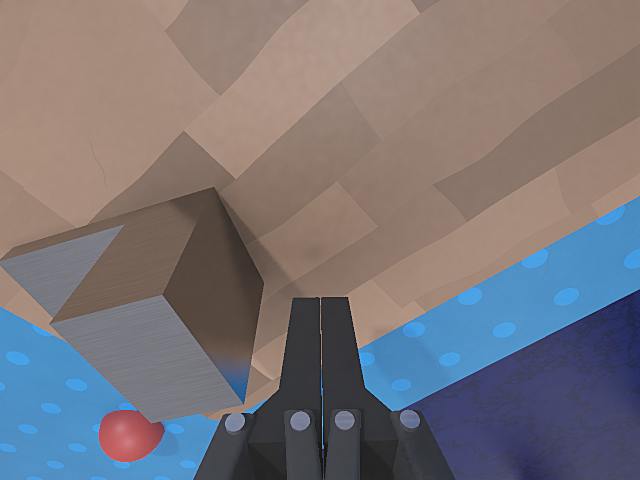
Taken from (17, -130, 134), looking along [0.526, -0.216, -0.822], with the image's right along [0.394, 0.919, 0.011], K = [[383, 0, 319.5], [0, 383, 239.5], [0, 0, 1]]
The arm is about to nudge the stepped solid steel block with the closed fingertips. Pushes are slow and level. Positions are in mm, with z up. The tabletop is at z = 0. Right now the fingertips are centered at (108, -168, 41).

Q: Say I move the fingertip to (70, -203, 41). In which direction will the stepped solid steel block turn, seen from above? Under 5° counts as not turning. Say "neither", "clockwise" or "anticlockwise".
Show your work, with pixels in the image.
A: The push goes from (320, 321) to (172, 274).
In the image, it goes mostly left.
The center of mass is at (163, 293). Projected to the push's height, it's at (148, 325).
The push's line passes above the center of mass.
Pushing left, above the center of mass, turns it counterclockwise.
Answer: anticlockwise
